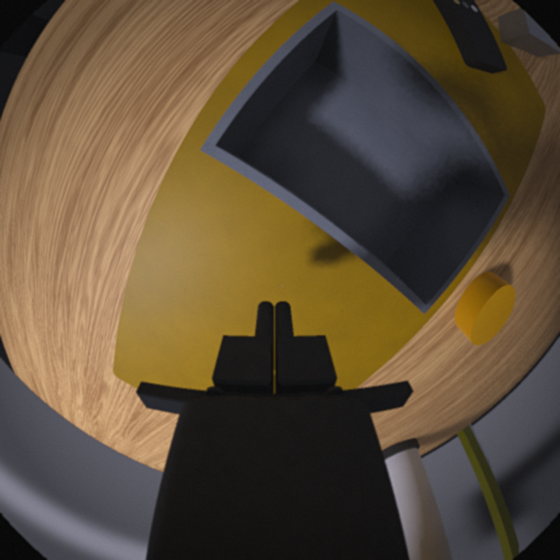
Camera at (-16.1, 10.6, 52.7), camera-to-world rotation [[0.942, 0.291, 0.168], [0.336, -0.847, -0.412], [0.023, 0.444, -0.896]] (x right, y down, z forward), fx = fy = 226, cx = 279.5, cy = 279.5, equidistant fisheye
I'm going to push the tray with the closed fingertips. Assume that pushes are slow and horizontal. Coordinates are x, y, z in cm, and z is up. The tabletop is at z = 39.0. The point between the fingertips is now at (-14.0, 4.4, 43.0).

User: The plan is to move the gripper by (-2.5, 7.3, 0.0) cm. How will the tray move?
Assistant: It slides, and turns clockwise by about 20° (seen from above).
